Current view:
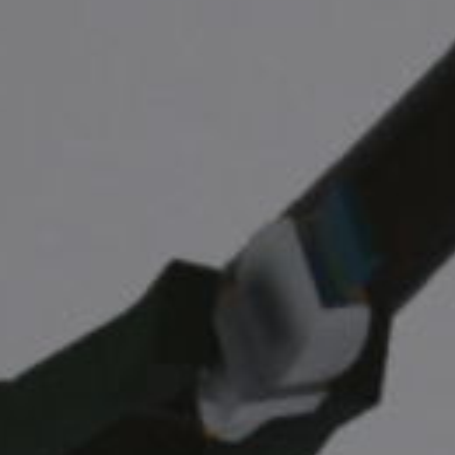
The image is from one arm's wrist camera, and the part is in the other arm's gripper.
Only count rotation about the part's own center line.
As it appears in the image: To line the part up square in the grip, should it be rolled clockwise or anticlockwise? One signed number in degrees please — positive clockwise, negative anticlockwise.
22
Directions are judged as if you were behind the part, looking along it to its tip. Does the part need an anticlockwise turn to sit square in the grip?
Yes
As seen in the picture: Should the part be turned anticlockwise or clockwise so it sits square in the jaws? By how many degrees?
22° clockwise
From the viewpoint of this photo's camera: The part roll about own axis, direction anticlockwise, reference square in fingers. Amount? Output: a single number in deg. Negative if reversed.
22
